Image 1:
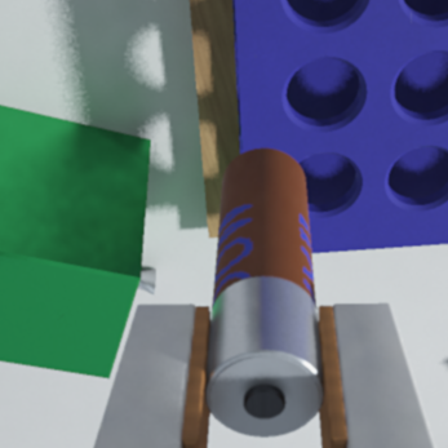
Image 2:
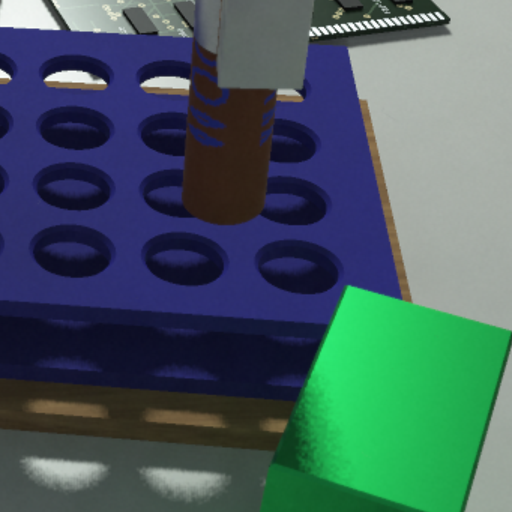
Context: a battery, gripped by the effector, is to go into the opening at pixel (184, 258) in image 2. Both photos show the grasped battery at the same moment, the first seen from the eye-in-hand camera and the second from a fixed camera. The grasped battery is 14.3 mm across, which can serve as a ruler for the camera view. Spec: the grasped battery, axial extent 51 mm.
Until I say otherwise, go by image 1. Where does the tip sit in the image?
(264, 183)
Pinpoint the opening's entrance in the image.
(324, 95)
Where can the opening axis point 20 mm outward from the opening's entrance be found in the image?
(340, 149)
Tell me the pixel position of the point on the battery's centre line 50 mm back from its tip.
(264, 397)
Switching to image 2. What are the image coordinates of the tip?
(222, 200)
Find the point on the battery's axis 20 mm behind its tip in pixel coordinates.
(231, 109)
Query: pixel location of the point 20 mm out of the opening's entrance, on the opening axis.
(197, 172)
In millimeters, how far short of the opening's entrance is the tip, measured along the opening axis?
24.0 mm
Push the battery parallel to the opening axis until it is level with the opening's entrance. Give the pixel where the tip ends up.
(206, 305)
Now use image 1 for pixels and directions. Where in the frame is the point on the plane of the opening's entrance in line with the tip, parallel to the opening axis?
(254, 114)
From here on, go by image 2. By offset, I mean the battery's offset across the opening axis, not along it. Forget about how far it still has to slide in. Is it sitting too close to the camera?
Yes
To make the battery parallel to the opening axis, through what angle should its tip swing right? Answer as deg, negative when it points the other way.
-3
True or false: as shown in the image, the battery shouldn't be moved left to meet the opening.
False
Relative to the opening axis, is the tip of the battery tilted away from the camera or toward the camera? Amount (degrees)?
away, 5 degrees
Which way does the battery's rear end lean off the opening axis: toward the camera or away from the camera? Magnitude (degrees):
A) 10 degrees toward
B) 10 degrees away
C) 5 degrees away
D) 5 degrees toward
D
